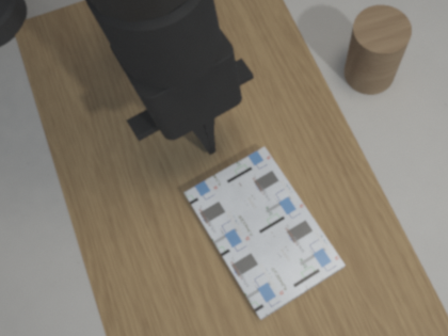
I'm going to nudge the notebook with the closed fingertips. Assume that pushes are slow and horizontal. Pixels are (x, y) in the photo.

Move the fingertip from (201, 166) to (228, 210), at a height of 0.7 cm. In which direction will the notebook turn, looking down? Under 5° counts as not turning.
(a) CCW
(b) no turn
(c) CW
a
